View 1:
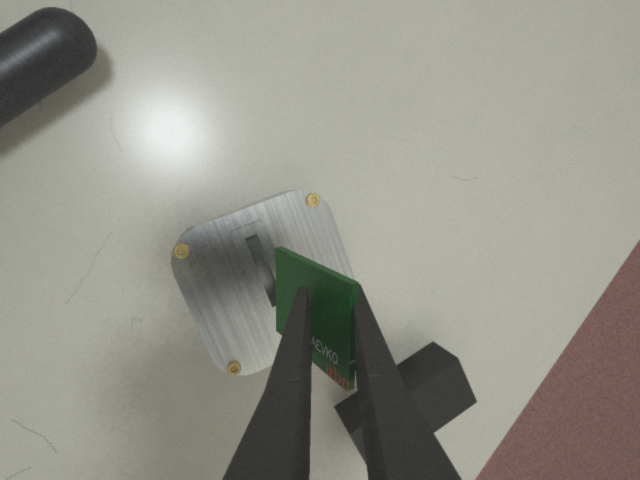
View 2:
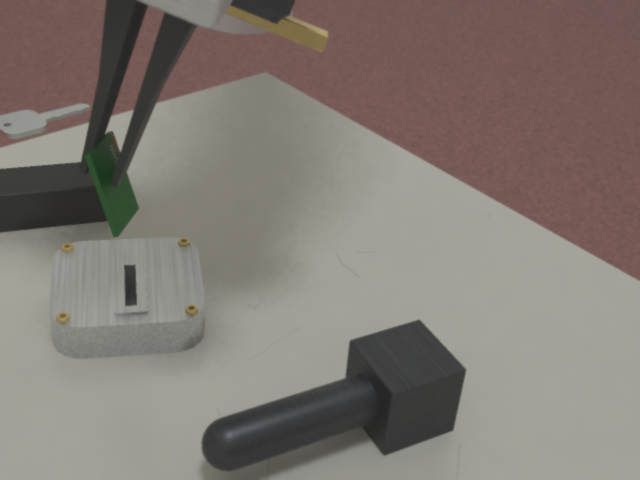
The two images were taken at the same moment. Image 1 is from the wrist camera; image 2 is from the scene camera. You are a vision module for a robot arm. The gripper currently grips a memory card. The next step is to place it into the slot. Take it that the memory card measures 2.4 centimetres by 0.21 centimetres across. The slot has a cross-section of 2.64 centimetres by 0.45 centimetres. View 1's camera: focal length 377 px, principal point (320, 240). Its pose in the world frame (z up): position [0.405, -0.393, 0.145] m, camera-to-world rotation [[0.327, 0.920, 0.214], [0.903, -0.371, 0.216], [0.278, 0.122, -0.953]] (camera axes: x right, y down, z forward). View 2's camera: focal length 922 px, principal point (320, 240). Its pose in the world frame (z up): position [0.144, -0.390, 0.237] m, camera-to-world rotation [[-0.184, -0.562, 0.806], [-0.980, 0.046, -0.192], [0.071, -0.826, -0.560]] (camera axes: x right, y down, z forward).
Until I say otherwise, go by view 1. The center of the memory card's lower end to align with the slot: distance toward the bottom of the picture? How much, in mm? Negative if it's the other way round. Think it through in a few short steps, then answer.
Leading end at (278, 289), slot at (264, 271)
Gap along the axis ≈ 29.5 mm
Pushed straight in, it lands at (263, 268)
Its miss has a component of 2.9 px toward the top of the picture
Scale that way ≈ 2.84 px/mm
Offset = 2.9 / 2.84 = 1.0 mm
Answer: 1.0

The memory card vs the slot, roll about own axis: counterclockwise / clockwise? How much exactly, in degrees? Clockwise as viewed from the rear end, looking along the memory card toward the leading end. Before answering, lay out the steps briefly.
Across its leading end, its midline runs from (278, 246) to (279, 329)
Matched to the slot, that would run from (265, 250) to (290, 324)
So it's rolled about 18° clockwise
Answer: clockwise, 18°

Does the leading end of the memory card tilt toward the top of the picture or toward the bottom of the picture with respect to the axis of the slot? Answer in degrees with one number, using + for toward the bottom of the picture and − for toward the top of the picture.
-6
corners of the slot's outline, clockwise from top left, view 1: (244, 238), (257, 233), (284, 302), (272, 307)
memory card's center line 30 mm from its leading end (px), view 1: (347, 334)
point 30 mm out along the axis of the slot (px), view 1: (280, 293)
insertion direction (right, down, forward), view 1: [-0.28, -0.12, 0.95]
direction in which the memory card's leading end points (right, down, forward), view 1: [-0.56, -0.21, 0.80]
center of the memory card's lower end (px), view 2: (126, 222)
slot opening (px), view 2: (130, 284)
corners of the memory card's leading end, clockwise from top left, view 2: (134, 209), (139, 208), (118, 236), (113, 237)
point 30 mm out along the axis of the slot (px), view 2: (126, 220)
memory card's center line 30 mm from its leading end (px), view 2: (100, 147)
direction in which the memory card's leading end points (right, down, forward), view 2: [0.22, 0.88, 0.41]
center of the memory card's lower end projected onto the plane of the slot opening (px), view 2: (130, 286)

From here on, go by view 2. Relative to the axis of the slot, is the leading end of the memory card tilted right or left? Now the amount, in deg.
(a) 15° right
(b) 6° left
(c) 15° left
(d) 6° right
a

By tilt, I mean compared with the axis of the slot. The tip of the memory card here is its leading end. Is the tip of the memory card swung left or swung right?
It's swung right.
